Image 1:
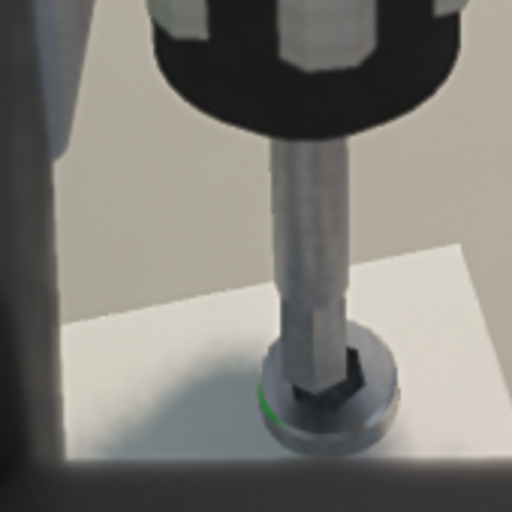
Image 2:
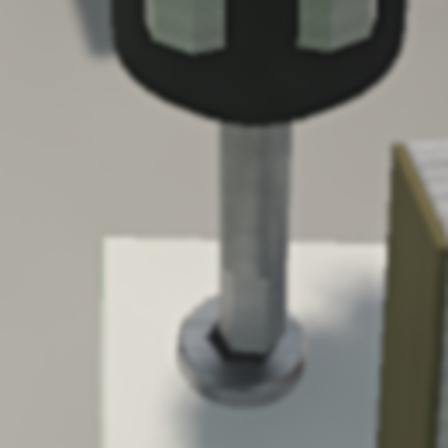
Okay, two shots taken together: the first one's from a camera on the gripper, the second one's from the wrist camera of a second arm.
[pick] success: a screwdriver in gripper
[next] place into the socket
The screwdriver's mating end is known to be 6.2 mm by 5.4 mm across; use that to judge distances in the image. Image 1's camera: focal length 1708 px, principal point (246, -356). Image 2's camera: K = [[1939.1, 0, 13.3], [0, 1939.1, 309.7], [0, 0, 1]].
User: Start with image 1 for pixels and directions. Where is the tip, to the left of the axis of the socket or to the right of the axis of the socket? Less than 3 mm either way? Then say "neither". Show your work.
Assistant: Tip at (314, 367), socket at (326, 374)
Gap along the axis ≈ 2.1 mm
Pushed straight in, it lands at (316, 383)
Its miss has a component of 11.3 px left
Scale that way ≈ 11.66 px/mm
Offset = 11.3 / 11.66 = 1.0 mm
Final answer: neither

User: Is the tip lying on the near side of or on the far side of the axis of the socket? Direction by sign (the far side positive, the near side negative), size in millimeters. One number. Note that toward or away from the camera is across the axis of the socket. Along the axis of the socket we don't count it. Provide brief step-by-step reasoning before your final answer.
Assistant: Image 1: tip at (314, 367), socket at (326, 374)
Image 2: tip at (252, 333), socket at (242, 338)
Let g be the gap along the axis, d the offset away from image 1's camera, and s the offset to the right in image 1
s ≈ -1.0 mm
In image 1 it looks 0.7 mm out along the axis: 0.59 g + 0.81 d = 0.7
In image 2 it looks 0.8 mm across the axis (right is positive): -1.0 d - 0.09 s = 0.8
Solving: g = 2.2 mm, d = -0.7 mm
Final answer: -0.7

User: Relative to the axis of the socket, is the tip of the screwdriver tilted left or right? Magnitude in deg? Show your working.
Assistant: Tip at (314, 367)
30 mm back along its center line: (307, 87)
If it were straight, that would be at (278, 115)
The difference has a component of 32.6 px right
At about 13.03 px/mm, that's 32.6 / 13.03 = 2.5 mm
Its rear end leans asin(2.5 / 30) = 5° that way, so its tip points left
Final answer: 5° left

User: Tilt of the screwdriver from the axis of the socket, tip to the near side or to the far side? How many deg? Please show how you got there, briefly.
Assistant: If it were straight, the screwdriver would be seen about 36° from end-on
It's seen about 42° from end-on
Its rear end leans 42 - 36 = 6° to the far side, so its tip points to the near side
Final answer: 6° to the near side

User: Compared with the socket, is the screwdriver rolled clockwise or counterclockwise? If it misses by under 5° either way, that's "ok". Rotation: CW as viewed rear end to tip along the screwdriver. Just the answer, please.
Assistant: clockwise
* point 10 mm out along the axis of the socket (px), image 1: (316, 297)
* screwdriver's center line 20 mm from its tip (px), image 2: (254, 171)
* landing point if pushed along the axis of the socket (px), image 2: (250, 347)

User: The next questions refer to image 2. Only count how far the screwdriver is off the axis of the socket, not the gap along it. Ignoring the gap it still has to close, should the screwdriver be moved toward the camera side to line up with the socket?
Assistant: No

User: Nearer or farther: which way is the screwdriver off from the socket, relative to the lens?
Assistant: Nearer
